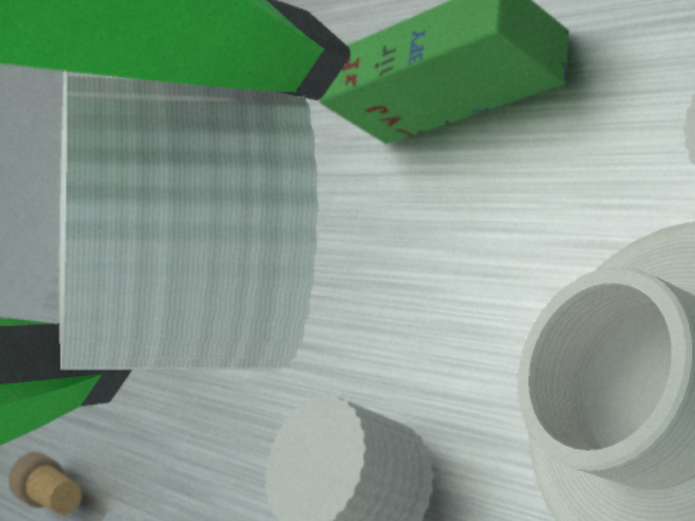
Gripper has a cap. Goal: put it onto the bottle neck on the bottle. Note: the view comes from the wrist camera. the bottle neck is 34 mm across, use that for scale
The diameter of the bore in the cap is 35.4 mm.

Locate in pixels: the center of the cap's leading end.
(282, 219)
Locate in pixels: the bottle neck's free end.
(595, 365)
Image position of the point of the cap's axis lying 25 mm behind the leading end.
(89, 215)
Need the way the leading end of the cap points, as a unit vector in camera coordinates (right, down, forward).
[0.99, 0.01, 0.17]
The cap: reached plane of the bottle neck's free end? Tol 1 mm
no
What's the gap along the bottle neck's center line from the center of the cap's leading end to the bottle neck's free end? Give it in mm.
66.9 mm
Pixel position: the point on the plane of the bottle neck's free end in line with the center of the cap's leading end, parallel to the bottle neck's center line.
(606, 353)
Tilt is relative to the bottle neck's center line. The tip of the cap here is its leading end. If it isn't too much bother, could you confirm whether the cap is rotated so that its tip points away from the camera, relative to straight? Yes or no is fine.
No
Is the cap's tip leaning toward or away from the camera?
It's leaning toward the camera.
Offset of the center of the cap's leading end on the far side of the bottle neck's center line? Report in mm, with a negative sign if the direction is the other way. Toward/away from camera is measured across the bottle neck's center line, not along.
-1.1
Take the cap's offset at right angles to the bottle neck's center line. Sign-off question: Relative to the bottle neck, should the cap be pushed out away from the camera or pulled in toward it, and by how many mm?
Out away from the camera, 1.1 mm
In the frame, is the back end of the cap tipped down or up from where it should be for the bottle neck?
down
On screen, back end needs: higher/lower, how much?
Higher, 21°
